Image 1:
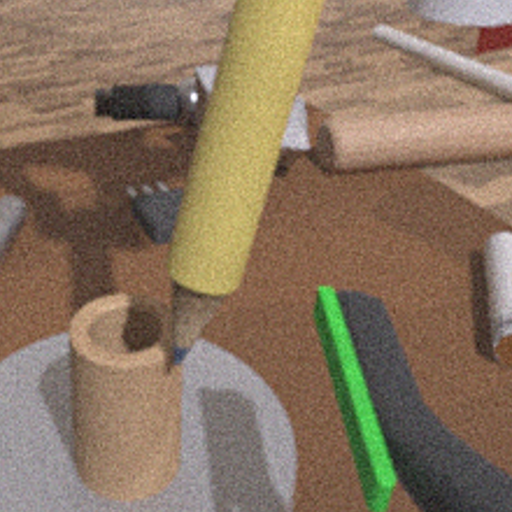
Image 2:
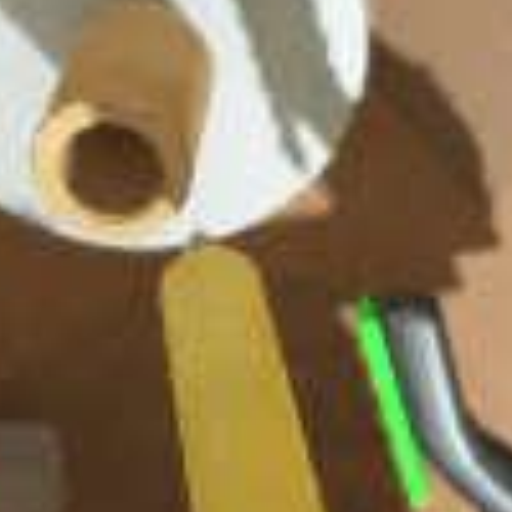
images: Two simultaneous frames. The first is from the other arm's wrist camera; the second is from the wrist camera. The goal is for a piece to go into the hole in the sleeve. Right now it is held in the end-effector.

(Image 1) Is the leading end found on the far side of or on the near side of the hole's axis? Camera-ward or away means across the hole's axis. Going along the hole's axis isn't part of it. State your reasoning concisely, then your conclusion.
Image 1: leading end at (176, 363), hole at (125, 326)
Image 2: leading end at (198, 231), hole at (110, 173)
Let g be the gap along the axis, d the offset away from image 1's camera, and s the offset to the right in image 1
s ≈ 7.5 mm
In image 1 it looks -5.2 mm out along the axis: 0.8 g + 0.6 d - 0.02 s = -5.2
In image 2 it looks 2.8 mm out along the axis: 0.51 g - 0.72 d - 0.47 s = 2.8
Solving: g = 0.2 mm, d = -8.7 mm
Answer: near side
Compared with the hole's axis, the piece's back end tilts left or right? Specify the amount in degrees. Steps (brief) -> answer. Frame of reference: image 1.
Leading end at (176, 363)
30 mm back along its center line: (230, 172)
If it were straight, that would be at (180, 172)
The difference has a component of 51.2 px right
At about 7.77 px/mm, that's 51.2 / 7.77 = 6.6 mm
Its back end leans asin(6.6 / 30) = 13° that way, so its leading end points left
Answer: 13° right
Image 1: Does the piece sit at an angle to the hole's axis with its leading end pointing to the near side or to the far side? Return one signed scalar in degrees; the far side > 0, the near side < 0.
-3
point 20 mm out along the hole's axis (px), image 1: (124, 210)
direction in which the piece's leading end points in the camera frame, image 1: [-0.22, 0.93, 0.30]
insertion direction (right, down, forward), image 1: [0.00, 0.93, 0.36]
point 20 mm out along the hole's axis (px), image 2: (78, 271)
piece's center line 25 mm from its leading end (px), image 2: (220, 338)
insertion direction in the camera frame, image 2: [0.01, -0.63, 0.78]
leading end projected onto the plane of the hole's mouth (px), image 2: (198, 230)
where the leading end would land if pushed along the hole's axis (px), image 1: (176, 364)
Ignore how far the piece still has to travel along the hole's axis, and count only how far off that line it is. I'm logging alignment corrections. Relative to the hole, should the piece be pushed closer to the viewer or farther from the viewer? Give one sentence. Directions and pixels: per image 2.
It should be pushed closer to the viewer.
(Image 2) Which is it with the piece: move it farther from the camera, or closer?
Move it closer to the camera, 3.8 mm.
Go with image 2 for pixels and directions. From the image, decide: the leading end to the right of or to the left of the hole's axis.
right
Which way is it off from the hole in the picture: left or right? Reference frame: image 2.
Right
